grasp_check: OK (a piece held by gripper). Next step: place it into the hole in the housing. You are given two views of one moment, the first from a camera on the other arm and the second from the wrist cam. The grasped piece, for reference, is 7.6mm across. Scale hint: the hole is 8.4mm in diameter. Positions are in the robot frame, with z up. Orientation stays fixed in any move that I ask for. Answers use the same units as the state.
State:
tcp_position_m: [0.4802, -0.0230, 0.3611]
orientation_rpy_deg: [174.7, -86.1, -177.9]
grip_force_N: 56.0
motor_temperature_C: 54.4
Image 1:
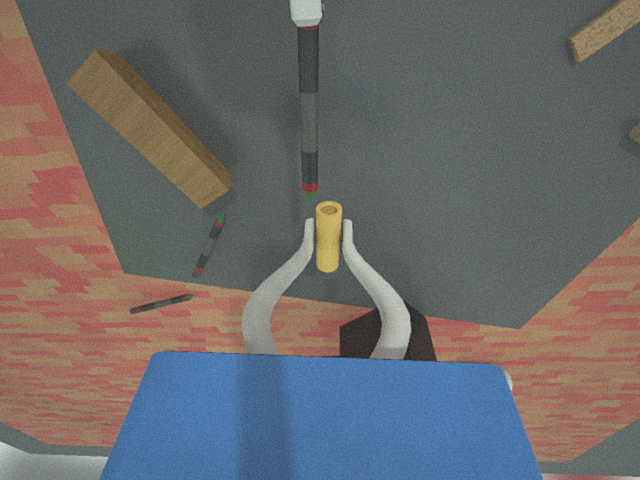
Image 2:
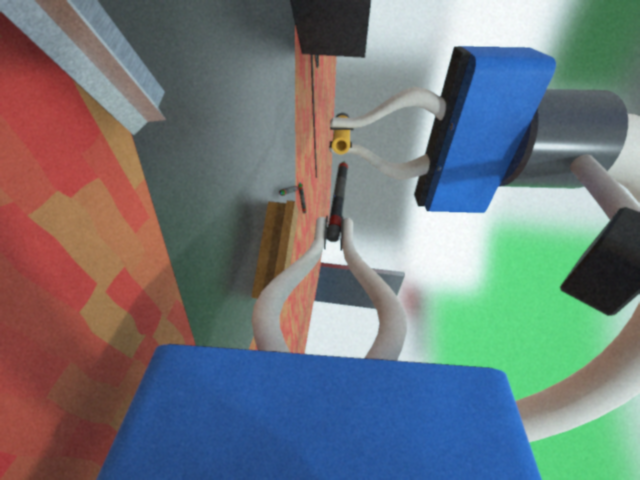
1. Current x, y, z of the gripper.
[0.4802, -0.0230, 0.3611]
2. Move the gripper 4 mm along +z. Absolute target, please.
[0.4802, -0.0230, 0.3651]
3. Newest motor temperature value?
54.4 C
